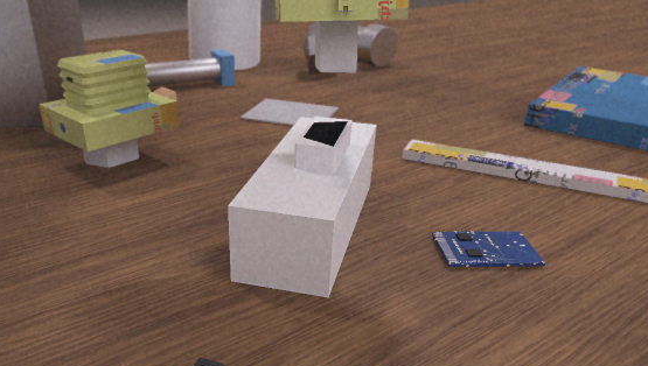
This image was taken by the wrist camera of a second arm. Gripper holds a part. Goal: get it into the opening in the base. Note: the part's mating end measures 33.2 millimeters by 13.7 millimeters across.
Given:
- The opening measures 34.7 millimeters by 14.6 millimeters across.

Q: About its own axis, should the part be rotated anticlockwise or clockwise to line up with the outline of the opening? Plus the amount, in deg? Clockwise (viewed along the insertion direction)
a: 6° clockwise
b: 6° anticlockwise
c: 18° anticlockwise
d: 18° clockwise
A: d
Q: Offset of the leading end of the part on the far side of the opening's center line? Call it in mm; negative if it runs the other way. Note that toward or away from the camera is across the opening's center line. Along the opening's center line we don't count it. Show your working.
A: Bottom at (333, 69), opening at (324, 131)
Gap along the axis ≈ 25.8 mm
Pushed straight in, it lands at (330, 130)
Its miss has a component of 1.4 px further from the camera
Scale that way ≈ 0.76 px/mm
Offset = 1.4 / 0.76 = 1.8 mm
Final answer: 1.8
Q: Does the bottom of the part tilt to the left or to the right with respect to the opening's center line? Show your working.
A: Bottom at (333, 69)
20 mm back along its center line: (334, 16)
If it were straight, that would be at (337, 16)
The difference has a component of 2.6 px to the left
At about 2.53 px/mm, that's 2.6 / 2.53 = 1.0 mm
Its top leans asin(1.0 / 20) = 3° that way, so its bottom points to the right
Final answer: Right
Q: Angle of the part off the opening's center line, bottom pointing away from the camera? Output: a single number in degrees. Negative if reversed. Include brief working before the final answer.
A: If it were straight, the part would be seen about 77° from end-on
It's seen about 85° from end-on
Its top leans 85 - 77 = 8° further from the camera, so its bottom points nearer to the camera
Final answer: -8
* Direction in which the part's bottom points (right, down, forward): [0.02, 0.90, 0.43]
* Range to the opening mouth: 26.0 cm
